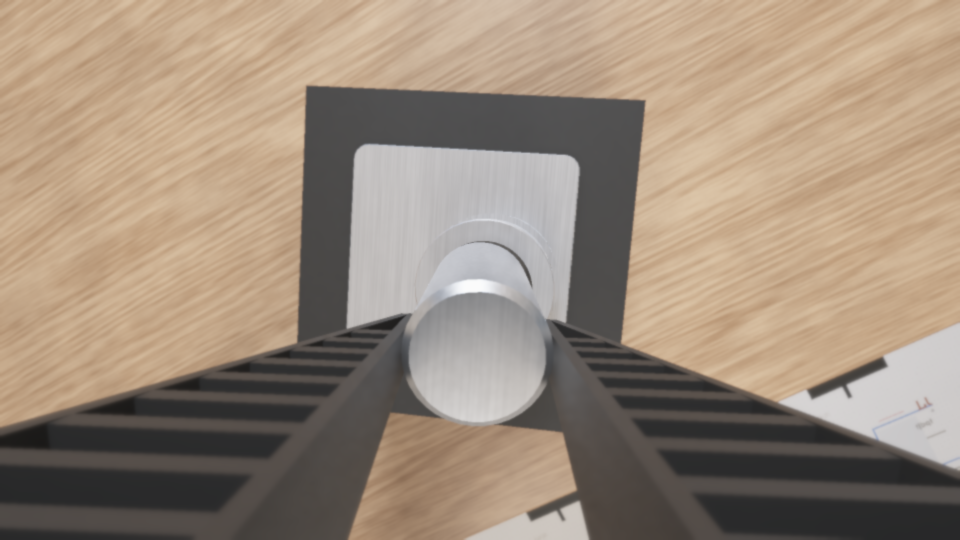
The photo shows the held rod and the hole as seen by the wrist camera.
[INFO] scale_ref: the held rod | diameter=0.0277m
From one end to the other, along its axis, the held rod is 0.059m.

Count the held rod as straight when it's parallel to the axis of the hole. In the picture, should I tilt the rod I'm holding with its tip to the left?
No
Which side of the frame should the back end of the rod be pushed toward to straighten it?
Left
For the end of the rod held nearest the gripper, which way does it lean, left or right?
right
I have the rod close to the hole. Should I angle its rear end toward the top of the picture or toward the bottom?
Top
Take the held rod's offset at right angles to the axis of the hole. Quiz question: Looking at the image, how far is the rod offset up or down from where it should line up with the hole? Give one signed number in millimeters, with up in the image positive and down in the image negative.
+0.8 mm
